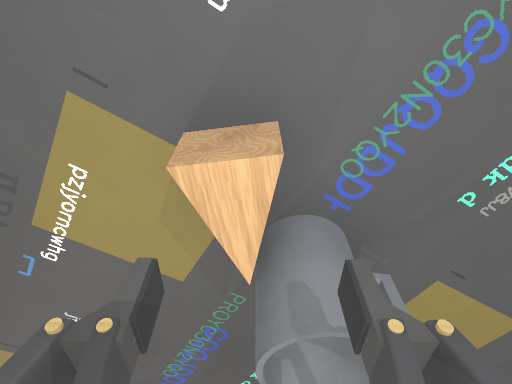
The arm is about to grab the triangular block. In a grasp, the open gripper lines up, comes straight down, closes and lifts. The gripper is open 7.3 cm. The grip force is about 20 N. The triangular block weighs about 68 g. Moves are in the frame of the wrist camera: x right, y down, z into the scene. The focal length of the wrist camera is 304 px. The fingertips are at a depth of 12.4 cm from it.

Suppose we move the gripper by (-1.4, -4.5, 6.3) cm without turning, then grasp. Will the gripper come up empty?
No.
